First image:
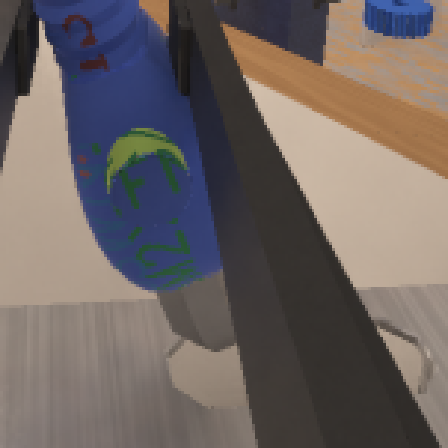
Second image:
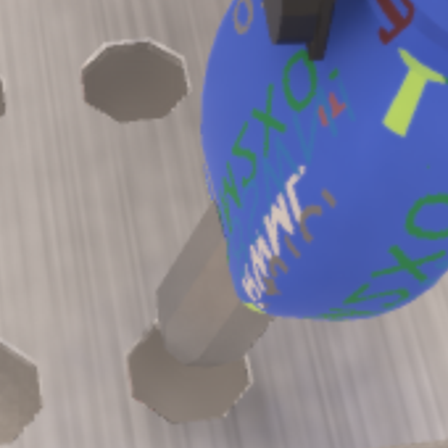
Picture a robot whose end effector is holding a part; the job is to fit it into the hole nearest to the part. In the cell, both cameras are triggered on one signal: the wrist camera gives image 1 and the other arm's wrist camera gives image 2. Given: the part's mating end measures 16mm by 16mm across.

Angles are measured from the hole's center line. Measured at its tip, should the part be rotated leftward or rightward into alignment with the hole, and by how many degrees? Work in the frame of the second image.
Rightward, 20°

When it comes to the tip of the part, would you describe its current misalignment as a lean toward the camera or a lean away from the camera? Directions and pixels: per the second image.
Toward
